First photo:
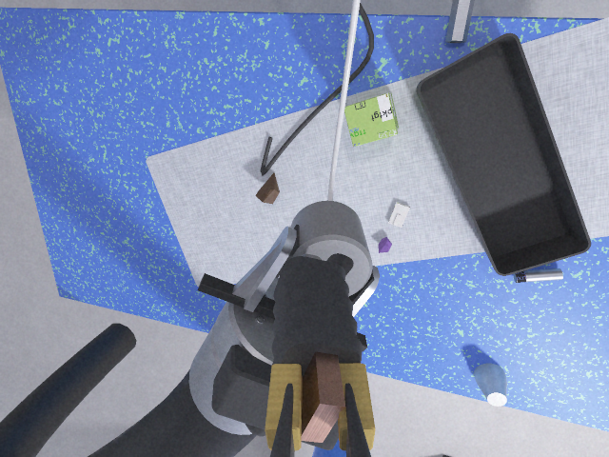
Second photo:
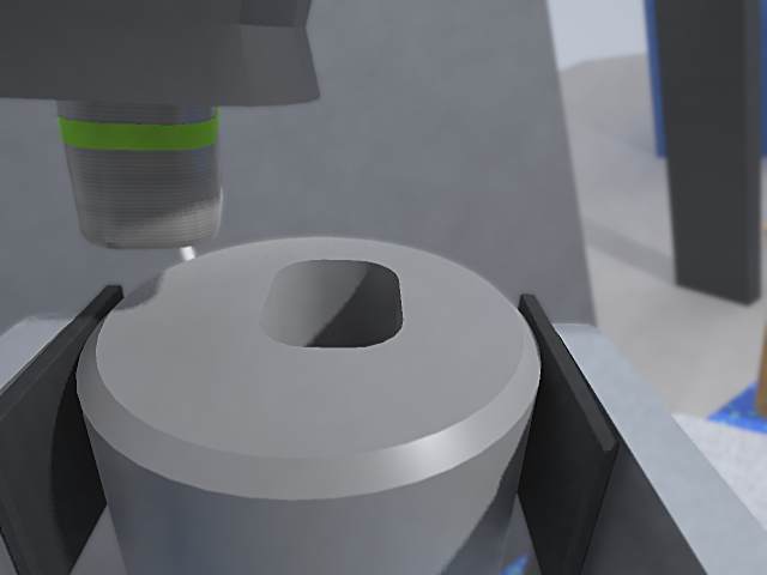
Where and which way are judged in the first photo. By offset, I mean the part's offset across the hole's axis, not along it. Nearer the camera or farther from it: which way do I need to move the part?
Farther from it.

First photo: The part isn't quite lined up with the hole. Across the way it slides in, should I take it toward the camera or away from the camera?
away

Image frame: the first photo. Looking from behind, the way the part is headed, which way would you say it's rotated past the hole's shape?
Counterclockwise.

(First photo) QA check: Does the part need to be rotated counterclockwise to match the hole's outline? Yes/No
No

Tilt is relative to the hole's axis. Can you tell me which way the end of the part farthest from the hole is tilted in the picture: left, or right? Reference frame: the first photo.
Right

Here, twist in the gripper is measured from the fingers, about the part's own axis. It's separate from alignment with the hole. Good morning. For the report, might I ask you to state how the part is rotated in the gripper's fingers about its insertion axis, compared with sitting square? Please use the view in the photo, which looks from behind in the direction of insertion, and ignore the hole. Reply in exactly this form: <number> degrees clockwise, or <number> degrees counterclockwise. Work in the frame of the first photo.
19 degrees clockwise

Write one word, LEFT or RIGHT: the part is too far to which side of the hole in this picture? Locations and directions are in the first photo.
LEFT
